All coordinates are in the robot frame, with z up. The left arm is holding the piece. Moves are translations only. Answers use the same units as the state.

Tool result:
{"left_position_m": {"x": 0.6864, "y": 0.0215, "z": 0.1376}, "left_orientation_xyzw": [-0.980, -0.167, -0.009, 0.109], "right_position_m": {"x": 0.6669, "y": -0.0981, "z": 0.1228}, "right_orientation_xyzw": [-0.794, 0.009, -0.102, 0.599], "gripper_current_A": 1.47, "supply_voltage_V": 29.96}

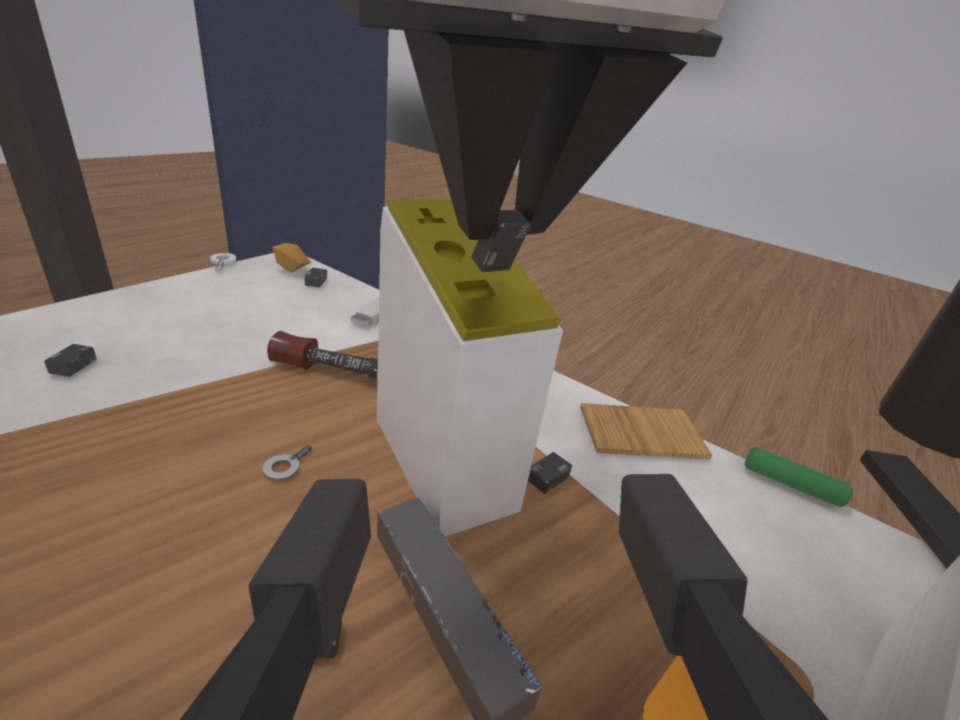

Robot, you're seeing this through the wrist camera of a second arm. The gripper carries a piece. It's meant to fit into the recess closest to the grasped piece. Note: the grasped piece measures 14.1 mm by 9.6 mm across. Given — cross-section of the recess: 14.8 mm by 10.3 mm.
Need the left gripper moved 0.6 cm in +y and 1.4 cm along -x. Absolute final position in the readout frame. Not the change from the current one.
{"x": 0.6724, "y": 0.0275, "z": 0.1376}
